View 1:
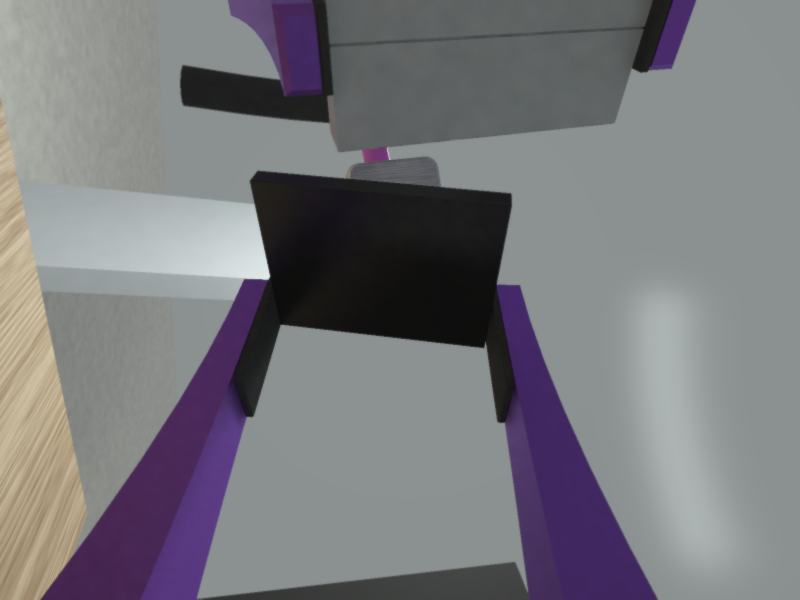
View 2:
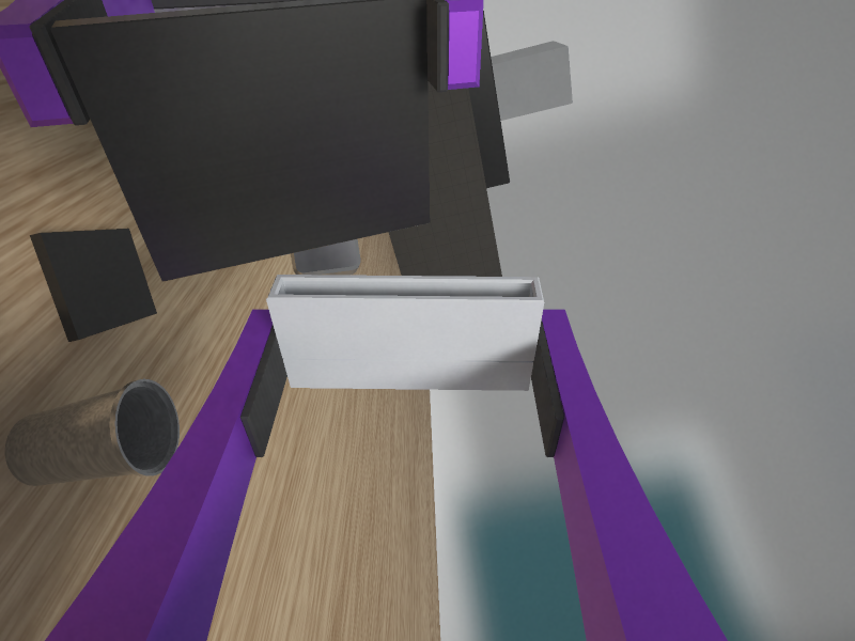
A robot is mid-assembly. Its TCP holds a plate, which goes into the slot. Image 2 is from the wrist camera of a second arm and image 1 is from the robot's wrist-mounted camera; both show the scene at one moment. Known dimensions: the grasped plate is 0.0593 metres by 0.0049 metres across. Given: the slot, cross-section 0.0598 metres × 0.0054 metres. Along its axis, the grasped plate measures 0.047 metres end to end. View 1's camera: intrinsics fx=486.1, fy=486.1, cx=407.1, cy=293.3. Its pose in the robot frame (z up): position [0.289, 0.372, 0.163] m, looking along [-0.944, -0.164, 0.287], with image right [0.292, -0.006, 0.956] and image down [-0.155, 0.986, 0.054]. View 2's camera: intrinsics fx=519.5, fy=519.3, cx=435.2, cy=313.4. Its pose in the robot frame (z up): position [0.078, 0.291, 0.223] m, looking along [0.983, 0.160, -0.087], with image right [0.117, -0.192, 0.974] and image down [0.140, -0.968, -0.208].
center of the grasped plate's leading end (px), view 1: (379, 186)
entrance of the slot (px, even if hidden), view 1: (476, 128)
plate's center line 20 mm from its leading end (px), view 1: (380, 256)
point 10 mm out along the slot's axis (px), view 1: (472, 169)
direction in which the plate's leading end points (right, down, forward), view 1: [0.02, -0.74, -0.67]
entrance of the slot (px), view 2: (406, 286)
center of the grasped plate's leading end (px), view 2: (303, 245)
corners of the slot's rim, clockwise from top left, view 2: (282, 278), (531, 281), (534, 295), (277, 292)
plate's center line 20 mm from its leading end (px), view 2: (286, 161)
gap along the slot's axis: 10.7 mm
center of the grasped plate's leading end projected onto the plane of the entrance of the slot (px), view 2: (311, 282)
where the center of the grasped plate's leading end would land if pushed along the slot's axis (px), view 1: (378, 141)

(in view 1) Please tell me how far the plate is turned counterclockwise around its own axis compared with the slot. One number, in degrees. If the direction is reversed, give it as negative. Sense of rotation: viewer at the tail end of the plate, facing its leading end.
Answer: 23

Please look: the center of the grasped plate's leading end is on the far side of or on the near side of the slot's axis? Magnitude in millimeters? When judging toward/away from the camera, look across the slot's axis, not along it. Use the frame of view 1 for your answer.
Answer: 8.5 mm to the near side

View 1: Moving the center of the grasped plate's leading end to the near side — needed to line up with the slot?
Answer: no

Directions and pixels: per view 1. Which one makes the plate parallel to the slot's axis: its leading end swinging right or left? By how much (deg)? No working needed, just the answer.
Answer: 0°

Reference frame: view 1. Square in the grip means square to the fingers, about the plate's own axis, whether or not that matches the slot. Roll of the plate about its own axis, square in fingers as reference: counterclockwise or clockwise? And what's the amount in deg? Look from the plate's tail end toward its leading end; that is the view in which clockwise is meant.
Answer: 7° counterclockwise
